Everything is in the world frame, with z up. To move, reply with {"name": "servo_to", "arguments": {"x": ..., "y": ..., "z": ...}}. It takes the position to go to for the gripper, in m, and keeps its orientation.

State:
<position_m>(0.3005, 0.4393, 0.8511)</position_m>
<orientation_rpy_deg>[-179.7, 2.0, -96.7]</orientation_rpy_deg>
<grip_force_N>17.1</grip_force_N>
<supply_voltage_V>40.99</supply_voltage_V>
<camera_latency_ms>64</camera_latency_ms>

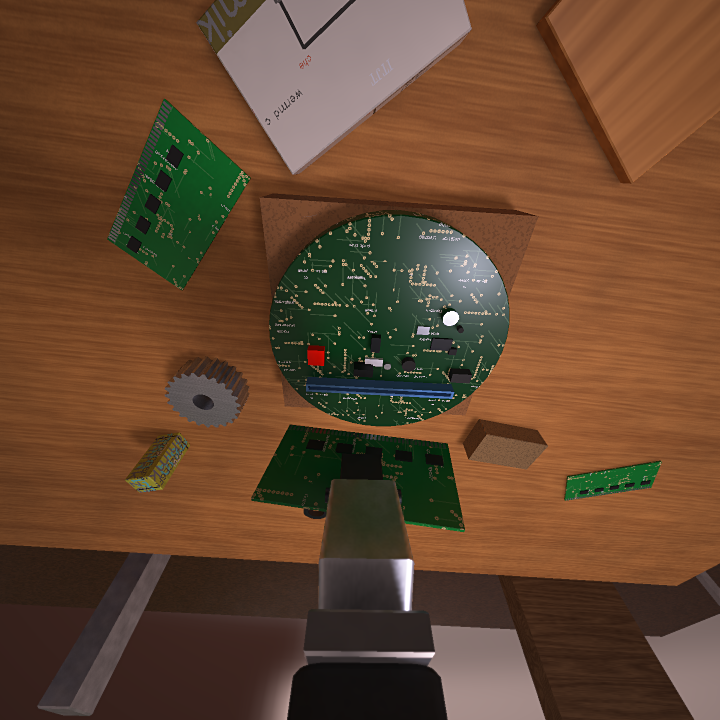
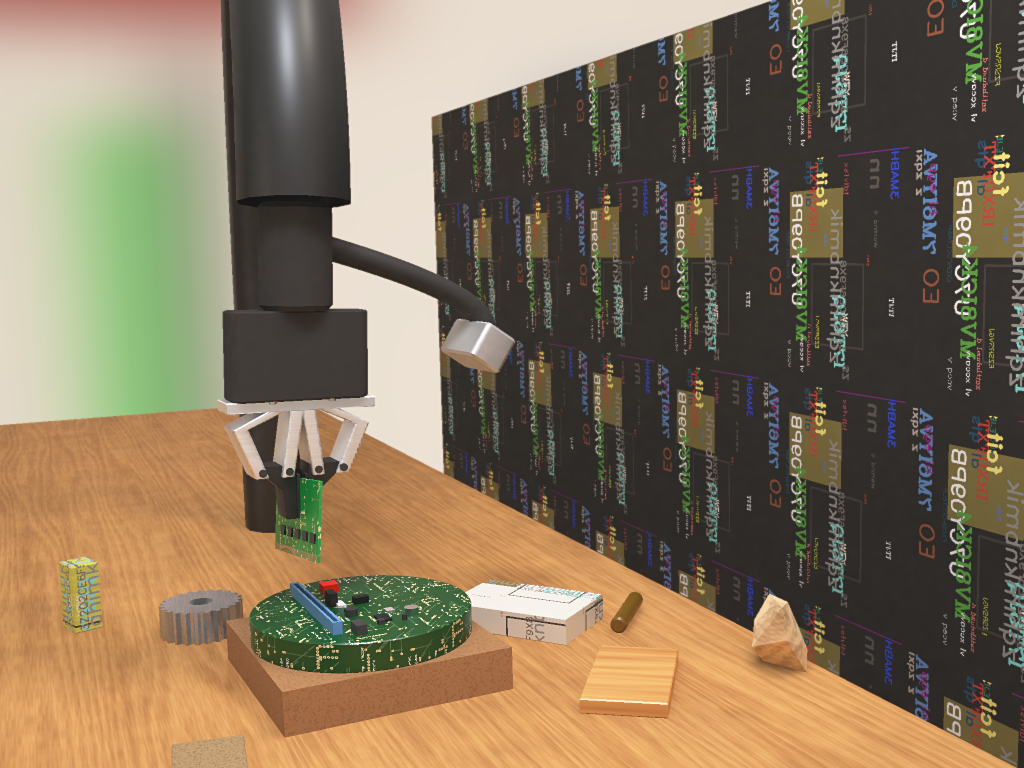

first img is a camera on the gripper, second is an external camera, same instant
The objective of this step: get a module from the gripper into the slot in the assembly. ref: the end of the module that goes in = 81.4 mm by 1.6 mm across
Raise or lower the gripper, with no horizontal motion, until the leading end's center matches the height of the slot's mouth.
{"name": "servo_to", "arguments": {"x": 0.3005, "y": 0.4393, "z": 0.8251}}
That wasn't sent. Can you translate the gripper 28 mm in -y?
{"name": "servo_to", "arguments": {"x": 0.3005, "y": 0.4113, "z": 0.8511}}
